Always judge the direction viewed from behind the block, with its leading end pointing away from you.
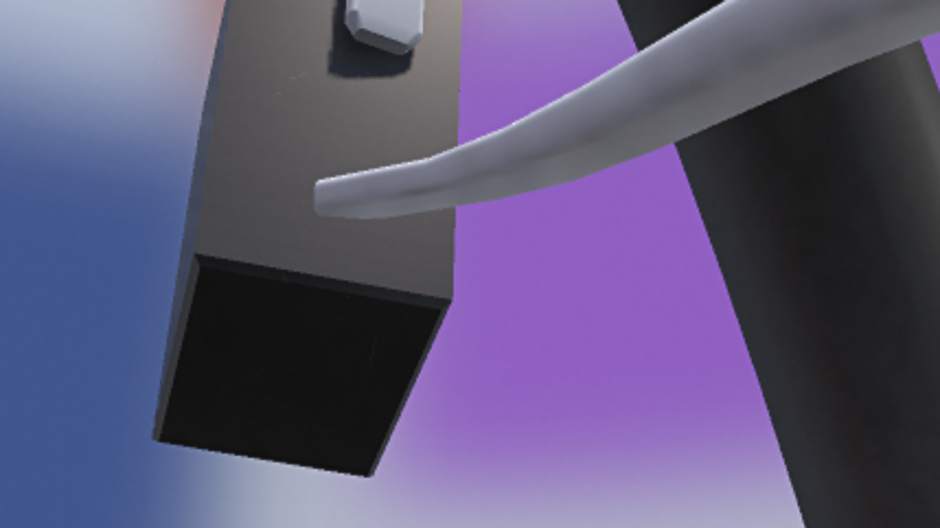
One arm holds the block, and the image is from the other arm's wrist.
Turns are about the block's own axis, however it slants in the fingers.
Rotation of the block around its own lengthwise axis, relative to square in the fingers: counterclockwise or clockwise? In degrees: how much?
11° clockwise

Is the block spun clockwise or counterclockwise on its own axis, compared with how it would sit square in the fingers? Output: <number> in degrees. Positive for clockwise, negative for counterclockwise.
11
